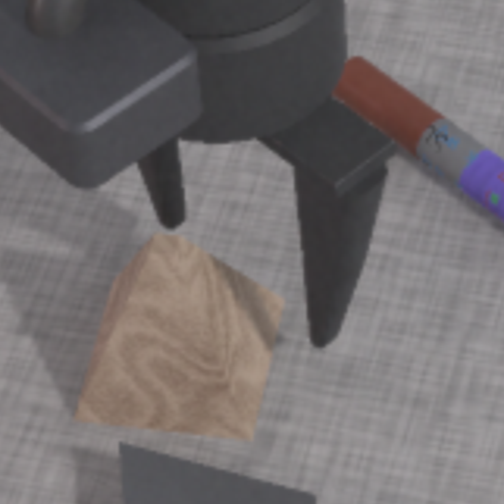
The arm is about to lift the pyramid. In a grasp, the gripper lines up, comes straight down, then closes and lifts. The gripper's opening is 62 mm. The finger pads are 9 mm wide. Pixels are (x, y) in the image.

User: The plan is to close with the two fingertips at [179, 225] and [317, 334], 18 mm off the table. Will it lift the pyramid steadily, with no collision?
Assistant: No.
